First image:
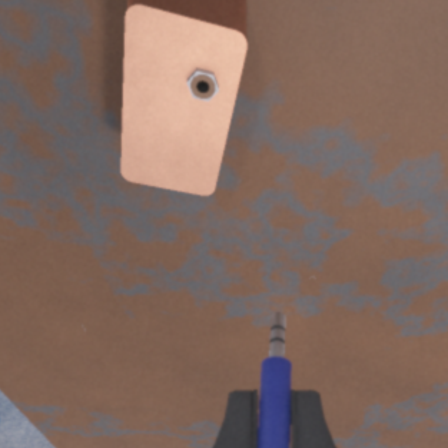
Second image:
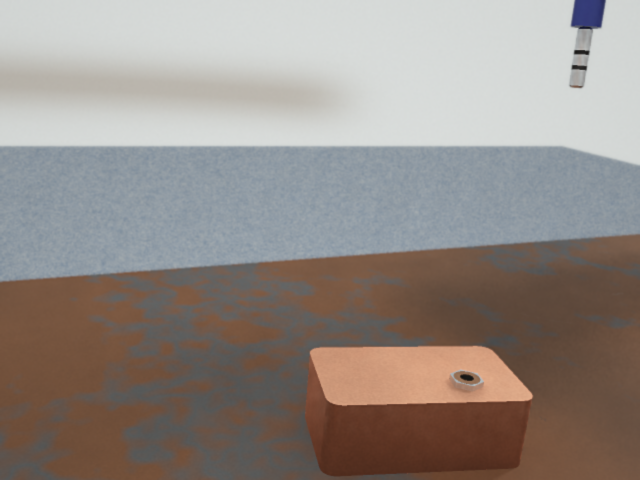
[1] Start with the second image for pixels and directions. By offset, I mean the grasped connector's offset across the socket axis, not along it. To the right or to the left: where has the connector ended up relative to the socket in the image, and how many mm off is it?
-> To the right, 15.2 mm
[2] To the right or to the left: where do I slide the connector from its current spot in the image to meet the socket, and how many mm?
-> To the left, 15.2 mm
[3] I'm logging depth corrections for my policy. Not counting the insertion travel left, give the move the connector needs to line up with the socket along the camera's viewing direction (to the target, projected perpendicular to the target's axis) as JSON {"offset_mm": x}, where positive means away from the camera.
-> {"offset_mm": 14.7}
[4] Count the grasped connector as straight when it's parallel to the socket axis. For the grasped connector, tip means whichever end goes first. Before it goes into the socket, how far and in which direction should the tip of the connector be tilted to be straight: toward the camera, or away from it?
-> 4° away from the camera
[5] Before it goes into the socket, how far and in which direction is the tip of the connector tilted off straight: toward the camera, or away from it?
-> 4° toward the camera
